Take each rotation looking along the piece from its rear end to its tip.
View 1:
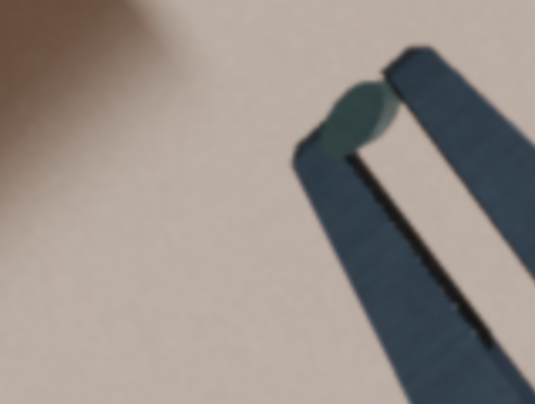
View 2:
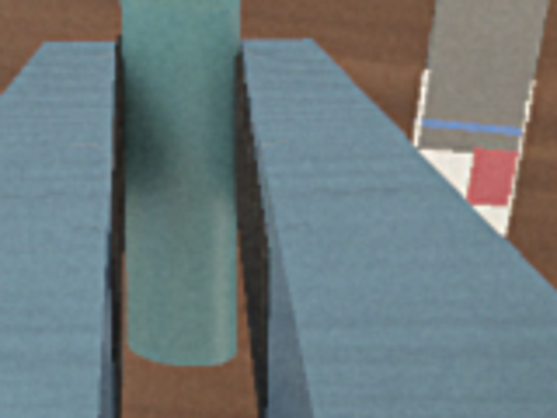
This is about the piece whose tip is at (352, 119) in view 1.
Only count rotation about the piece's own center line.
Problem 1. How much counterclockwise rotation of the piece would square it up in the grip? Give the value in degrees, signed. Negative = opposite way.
14.4
